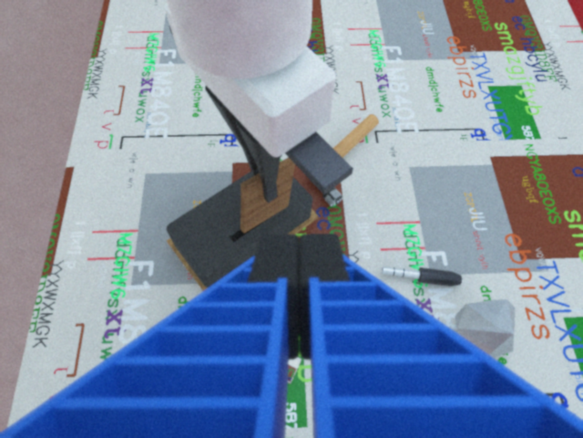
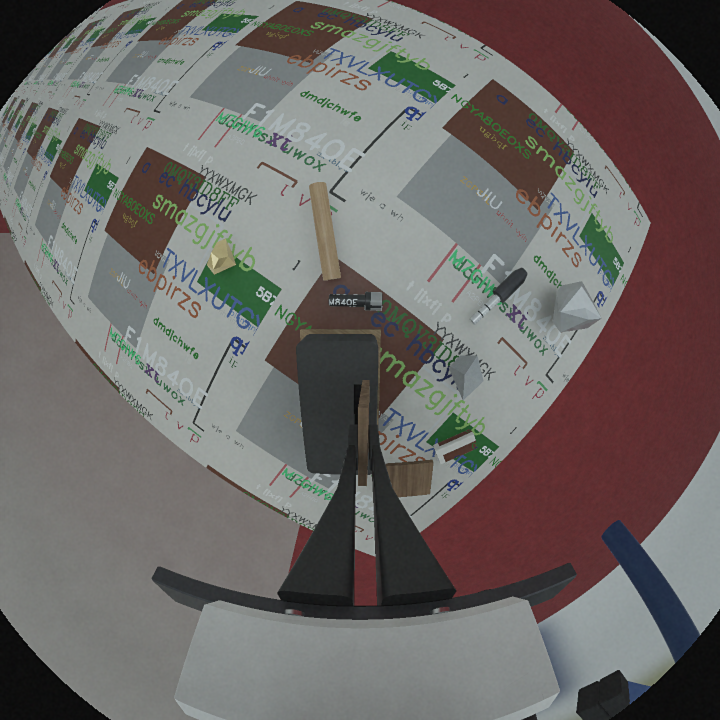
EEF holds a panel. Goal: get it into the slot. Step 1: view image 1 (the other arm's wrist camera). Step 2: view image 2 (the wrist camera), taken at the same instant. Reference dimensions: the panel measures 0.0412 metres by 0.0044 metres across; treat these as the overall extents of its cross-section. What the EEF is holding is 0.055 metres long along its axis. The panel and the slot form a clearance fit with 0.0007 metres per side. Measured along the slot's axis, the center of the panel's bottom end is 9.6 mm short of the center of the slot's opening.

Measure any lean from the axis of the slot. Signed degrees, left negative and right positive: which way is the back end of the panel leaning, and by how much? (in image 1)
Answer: +5.3°

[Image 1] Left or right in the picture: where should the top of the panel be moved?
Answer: Left

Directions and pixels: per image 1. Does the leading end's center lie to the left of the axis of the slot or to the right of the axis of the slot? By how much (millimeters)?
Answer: 8.4 mm right

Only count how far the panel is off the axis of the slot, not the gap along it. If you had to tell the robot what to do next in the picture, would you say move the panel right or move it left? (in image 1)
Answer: I'd say move it left.

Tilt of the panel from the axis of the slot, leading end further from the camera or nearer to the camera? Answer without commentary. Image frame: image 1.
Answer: Nearer
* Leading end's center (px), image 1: [264, 217]
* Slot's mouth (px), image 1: [254, 223]
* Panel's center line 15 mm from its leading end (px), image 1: [265, 206]
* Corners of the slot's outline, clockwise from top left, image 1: [229, 236], [274, 206], [278, 211], [233, 242]
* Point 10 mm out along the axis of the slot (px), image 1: [253, 217]
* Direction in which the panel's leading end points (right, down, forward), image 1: [-0.10, 0.55, 0.83]
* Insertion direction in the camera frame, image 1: [-0.02, 0.46, 0.89]
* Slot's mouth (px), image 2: [358, 413]
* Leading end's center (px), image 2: [365, 411]
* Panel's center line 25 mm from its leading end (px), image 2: [364, 425]
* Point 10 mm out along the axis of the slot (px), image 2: [358, 420]
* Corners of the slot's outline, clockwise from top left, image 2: [353, 384], [362, 384], [362, 439], [354, 439]
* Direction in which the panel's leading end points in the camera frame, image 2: [0.04, -0.15, 0.99]
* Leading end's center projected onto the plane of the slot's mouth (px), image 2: [365, 404]
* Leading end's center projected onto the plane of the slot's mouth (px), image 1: [265, 223]

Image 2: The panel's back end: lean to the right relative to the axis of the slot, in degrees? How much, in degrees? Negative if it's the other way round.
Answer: -1.9

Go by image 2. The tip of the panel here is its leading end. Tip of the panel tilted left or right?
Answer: Right
